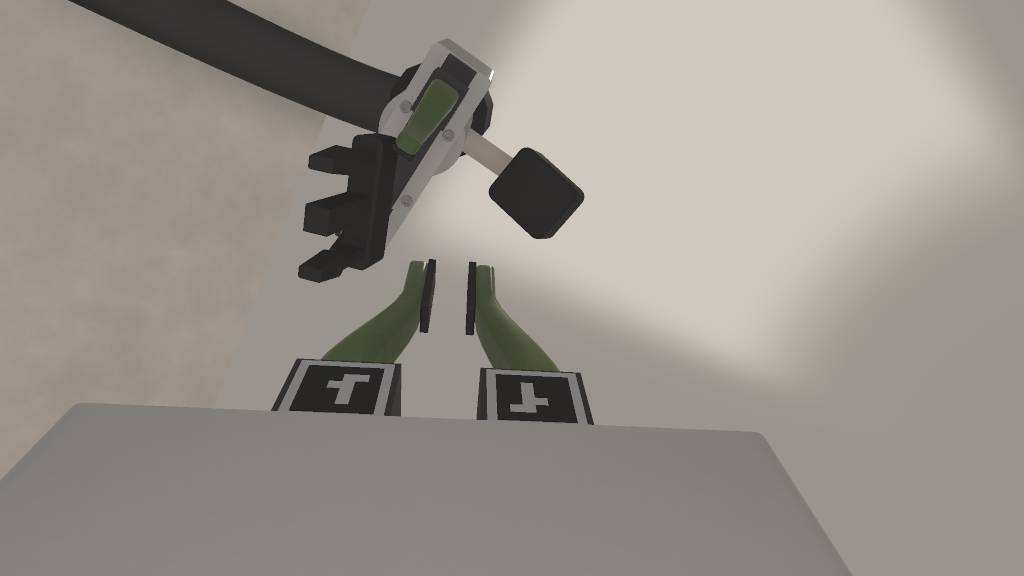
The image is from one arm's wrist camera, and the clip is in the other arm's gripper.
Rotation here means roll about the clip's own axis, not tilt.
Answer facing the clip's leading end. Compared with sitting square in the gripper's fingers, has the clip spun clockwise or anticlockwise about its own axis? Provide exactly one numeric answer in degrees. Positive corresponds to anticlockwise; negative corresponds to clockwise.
24
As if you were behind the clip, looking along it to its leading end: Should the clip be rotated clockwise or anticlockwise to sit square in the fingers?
anticlockwise
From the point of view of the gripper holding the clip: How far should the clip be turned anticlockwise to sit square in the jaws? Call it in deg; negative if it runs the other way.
24
